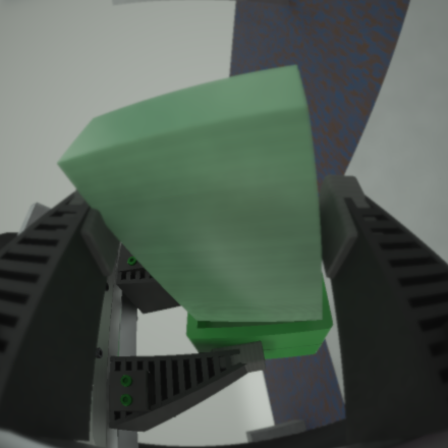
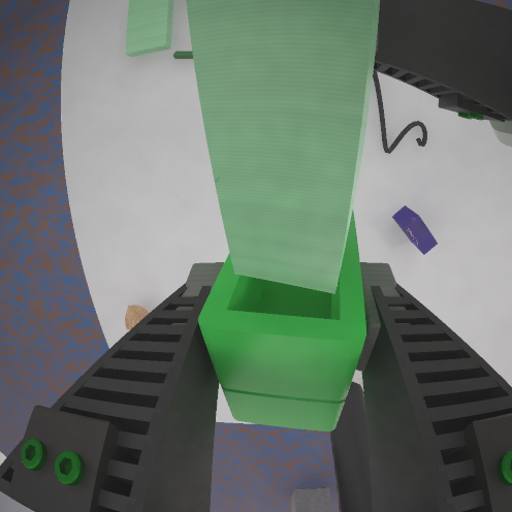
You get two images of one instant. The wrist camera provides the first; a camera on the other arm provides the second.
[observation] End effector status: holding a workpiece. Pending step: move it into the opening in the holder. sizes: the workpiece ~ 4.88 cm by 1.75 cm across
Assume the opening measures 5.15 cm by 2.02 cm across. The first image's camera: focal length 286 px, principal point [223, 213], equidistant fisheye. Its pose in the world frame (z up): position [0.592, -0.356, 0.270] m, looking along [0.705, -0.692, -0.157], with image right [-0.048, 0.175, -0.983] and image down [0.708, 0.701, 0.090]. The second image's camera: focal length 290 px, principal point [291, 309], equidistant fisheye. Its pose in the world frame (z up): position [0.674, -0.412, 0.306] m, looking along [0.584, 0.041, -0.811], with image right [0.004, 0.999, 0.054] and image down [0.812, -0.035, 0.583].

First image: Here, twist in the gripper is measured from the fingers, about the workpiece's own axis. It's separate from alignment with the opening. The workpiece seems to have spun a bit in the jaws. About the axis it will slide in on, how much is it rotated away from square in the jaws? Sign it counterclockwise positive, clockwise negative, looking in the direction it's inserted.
-8°

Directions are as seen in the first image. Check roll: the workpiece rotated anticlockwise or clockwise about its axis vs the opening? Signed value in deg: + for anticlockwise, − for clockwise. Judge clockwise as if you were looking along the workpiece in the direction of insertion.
-8

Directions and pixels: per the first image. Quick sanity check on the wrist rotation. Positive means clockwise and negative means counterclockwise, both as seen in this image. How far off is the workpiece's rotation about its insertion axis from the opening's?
8°

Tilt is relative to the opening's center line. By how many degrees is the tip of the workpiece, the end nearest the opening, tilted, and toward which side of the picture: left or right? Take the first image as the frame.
11° to the right

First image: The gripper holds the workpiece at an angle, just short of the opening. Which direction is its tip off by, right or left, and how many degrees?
Right, 11 degrees

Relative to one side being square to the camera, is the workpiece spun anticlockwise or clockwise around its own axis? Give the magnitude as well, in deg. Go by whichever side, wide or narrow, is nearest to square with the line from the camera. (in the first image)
27° clockwise

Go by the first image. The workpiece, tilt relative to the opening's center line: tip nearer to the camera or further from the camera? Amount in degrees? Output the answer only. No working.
1° further

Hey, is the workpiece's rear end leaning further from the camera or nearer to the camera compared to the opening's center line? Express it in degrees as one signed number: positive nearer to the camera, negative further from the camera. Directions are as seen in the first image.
1

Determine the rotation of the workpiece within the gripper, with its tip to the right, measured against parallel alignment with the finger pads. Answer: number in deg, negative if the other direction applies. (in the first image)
18

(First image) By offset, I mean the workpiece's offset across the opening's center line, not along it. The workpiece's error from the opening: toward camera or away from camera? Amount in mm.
Toward camera, 4 mm.

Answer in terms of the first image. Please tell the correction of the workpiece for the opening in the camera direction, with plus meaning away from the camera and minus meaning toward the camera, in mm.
+4 mm

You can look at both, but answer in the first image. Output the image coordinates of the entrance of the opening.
[258, 303]

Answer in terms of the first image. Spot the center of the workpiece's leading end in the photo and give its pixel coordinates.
[258, 300]

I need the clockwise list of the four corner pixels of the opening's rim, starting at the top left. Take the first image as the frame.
[199, 286], [313, 277], [321, 319], [197, 328]

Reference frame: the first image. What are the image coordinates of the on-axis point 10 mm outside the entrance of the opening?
[257, 292]

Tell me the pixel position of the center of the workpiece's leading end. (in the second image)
[313, 202]

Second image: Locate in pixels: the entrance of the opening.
[297, 238]

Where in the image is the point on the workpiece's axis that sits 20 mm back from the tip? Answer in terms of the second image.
[317, 117]

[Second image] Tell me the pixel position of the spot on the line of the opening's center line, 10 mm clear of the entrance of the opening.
[297, 200]

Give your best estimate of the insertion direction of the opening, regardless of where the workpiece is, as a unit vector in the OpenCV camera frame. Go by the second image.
[0.00, 0.71, 0.71]

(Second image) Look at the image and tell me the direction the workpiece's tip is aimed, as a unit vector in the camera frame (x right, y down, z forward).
[0.01, 0.57, 0.82]

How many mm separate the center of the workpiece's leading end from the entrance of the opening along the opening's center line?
10 mm

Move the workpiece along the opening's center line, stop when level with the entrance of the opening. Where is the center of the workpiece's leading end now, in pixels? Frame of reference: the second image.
[311, 239]

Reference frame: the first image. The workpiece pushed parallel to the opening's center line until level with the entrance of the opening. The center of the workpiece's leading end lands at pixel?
[258, 311]

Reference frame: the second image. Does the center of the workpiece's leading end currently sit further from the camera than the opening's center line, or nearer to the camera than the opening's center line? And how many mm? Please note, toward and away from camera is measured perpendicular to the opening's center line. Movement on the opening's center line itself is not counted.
0 mm

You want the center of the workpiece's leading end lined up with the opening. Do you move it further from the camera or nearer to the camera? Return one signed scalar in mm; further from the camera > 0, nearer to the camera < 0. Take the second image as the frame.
0
